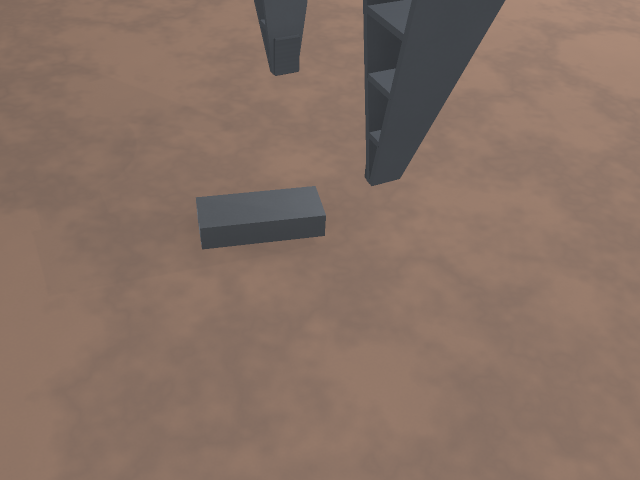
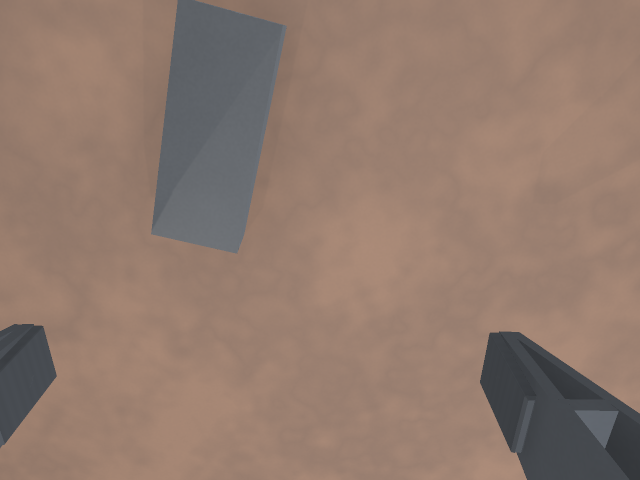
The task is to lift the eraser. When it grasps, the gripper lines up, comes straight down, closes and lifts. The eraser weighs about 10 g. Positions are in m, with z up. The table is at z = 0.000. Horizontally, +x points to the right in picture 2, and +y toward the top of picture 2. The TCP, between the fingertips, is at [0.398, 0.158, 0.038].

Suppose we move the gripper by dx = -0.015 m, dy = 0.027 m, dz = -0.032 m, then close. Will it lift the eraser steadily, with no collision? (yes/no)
yes

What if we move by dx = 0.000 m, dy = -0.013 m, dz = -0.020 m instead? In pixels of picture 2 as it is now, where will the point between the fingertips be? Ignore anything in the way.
[278, 347]

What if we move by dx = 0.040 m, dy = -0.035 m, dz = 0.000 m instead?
[447, 476]
